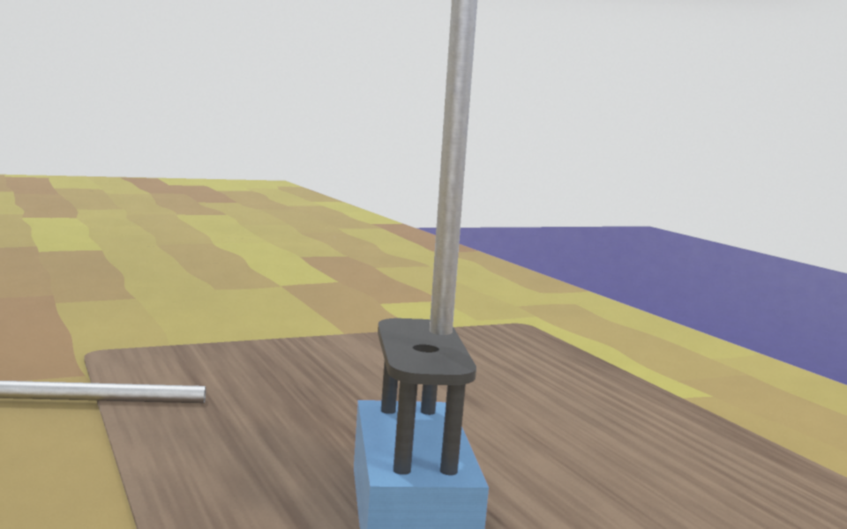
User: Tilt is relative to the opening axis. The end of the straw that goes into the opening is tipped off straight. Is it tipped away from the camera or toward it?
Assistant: away
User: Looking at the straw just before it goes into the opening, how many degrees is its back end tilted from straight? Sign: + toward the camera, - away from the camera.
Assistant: +5.7°
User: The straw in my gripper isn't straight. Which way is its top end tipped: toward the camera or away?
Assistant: Toward the camera.
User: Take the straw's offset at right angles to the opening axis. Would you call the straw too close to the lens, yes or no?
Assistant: No
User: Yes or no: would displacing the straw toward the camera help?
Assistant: Yes
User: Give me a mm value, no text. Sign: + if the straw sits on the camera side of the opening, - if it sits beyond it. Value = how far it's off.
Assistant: -1.8
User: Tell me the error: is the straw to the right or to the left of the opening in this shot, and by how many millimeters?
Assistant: To the right, 3.9 millimeters
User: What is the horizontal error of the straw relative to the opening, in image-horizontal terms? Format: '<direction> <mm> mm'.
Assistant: right 3.9 mm
